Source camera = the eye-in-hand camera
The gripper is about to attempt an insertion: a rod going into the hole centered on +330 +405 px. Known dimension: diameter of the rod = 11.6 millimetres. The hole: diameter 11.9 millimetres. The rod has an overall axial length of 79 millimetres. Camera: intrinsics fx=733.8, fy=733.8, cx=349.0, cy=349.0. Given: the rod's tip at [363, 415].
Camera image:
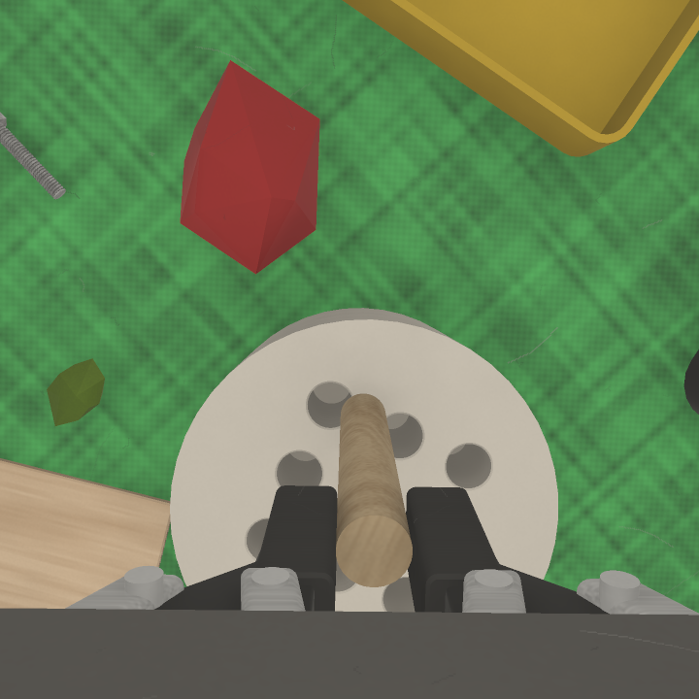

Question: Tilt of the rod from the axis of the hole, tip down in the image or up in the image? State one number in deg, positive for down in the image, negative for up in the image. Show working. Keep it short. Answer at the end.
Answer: Tip at [363, 415]
50 mm back along its center line: [368, 484]
If it were straight, that would be at [372, 466]
The difference has a component of 17.5 px down in the image
At about 5.15 px/mm, that's 17.5 / 5.15 = 3.4 mm
Its back end leans asin(3.4 / 50) = 4° that way, so its tip points up in the image
Answer: -4
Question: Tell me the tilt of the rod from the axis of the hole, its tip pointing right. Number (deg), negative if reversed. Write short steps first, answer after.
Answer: Tip at [363, 415]
50 mm back along its center line: [368, 484]
If it were straight, that would be at [372, 466]
The difference has a component of 3.4 px left
At about 5.27 px/mm, that's 3.4 / 5.27 = 0.6 mm
Its back end leans asin(0.6 / 50) = 1° that way, so its tip points right
Answer: 1
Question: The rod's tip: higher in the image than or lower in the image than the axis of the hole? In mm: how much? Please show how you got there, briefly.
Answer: Tip at [363, 415], hole at [330, 405]
Gap along the axis ≈ 1.4 mm
Pushed straight in, it lands at [362, 414]
Its miss has a component of 8.9 px down in the image
Scale that way ≈ 3.81 px/mm
Offset = 8.9 / 3.81 = 2.3 mm
Answer: Lower, 2.3 mm
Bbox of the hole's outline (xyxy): [307, 382, 353, 428]
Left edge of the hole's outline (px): [307, 405]
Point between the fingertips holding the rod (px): [371, 523]
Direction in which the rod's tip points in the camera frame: [0.00, -0.17, 0.99]
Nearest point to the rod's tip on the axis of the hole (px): [330, 406]
